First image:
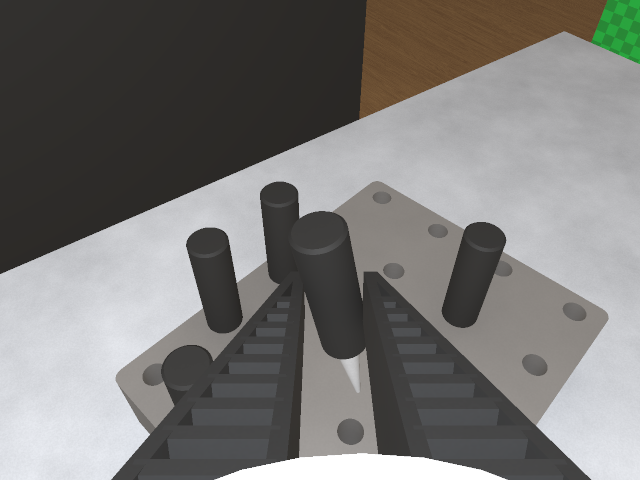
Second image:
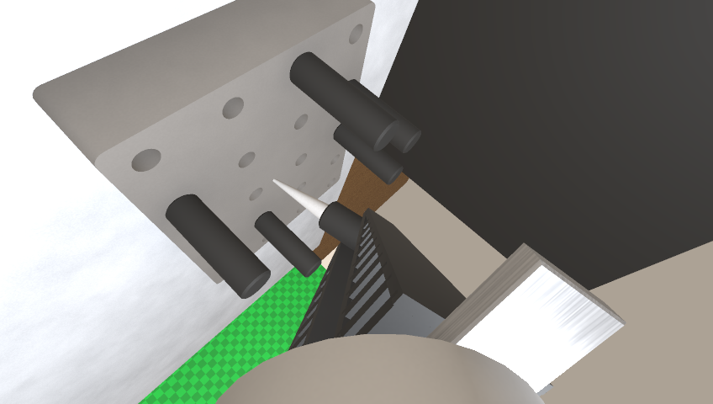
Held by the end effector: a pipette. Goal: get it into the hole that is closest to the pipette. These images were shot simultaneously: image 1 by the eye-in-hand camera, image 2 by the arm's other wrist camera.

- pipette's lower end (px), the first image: (358, 390)
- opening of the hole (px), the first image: (350, 431)
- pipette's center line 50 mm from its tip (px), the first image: (338, 312)
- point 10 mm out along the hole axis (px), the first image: (351, 420)
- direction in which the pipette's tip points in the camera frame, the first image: [0.17, 0.69, 0.71]
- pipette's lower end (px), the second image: (274, 180)
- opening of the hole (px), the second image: (246, 159)
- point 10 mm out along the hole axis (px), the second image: (260, 172)
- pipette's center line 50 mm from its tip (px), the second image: (352, 229)
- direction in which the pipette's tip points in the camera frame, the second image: [-0.83, -0.51, 0.23]
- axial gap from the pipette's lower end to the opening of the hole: 13 mm
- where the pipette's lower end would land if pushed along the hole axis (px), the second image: (256, 164)
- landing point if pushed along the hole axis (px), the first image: (356, 406)
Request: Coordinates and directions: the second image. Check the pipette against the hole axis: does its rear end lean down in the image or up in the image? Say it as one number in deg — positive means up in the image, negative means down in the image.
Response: +9
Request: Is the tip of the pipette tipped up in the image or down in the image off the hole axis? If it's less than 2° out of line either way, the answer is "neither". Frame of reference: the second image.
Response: down
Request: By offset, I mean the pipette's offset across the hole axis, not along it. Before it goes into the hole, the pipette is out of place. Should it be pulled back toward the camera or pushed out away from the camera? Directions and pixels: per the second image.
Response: Pulled back
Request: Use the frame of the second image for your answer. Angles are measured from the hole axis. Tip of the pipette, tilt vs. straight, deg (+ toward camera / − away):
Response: -3°
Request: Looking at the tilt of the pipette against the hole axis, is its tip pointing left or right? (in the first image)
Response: right
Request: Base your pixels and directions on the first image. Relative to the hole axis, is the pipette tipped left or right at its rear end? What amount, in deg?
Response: left, 10°
